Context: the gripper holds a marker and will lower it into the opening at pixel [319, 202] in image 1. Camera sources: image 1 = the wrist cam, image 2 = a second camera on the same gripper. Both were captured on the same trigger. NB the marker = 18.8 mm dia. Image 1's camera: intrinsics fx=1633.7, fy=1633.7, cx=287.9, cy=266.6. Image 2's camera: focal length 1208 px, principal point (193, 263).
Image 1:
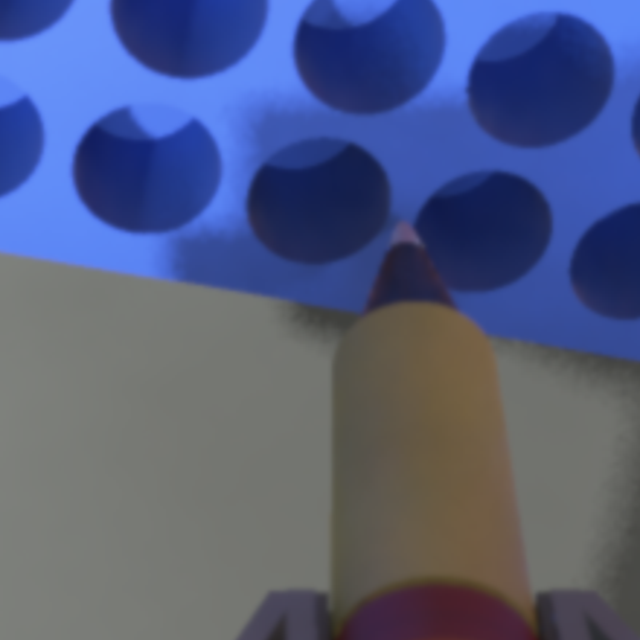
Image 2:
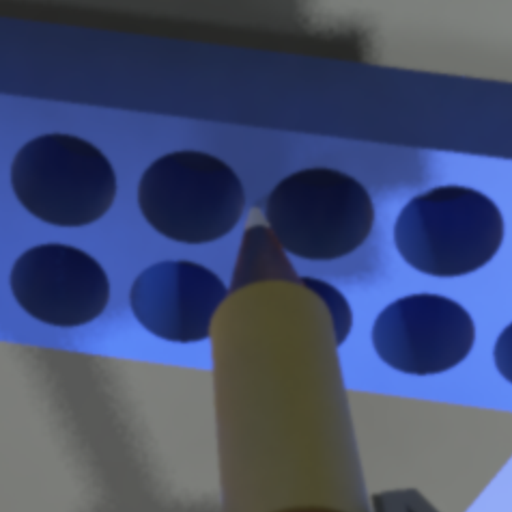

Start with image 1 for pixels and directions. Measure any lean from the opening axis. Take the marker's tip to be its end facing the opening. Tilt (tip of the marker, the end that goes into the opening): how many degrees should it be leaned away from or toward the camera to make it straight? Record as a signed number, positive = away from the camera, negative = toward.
-4°
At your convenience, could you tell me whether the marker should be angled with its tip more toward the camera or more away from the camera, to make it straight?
Toward
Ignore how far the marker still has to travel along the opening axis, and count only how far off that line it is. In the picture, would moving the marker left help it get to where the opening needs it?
Yes
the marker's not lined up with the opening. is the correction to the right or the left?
to the left
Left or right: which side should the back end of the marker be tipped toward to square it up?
Right
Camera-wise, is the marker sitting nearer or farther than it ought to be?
farther
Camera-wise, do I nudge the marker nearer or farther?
nearer
